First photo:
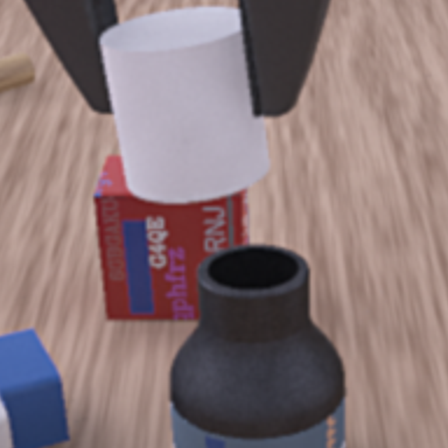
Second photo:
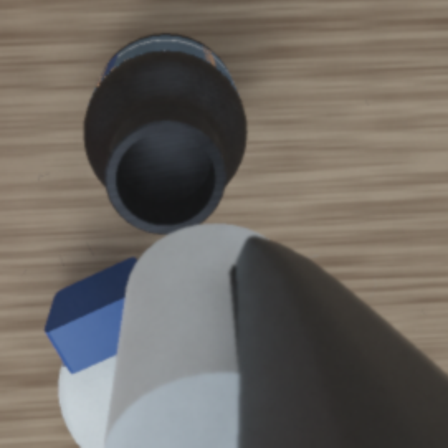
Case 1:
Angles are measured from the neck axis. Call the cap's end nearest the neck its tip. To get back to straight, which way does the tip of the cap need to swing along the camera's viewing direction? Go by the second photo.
Away from the camera
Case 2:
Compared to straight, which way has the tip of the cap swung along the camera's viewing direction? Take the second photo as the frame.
Toward the camera
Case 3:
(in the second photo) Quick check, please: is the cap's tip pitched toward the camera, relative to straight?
Yes
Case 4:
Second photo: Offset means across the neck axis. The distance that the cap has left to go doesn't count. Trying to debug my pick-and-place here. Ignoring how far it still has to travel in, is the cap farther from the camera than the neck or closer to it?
Farther
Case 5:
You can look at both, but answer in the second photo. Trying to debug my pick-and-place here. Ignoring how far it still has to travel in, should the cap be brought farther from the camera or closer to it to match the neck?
Closer
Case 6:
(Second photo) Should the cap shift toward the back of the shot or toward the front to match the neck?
Toward the front
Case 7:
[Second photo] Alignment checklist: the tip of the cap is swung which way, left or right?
right
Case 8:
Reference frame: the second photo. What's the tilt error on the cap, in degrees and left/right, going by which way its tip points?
3° right
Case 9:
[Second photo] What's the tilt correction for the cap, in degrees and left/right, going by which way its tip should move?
3° left
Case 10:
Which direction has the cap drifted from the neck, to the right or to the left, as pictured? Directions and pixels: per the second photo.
It has drifted to the right.
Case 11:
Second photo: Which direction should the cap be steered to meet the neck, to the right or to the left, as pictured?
It should be steered to the left.
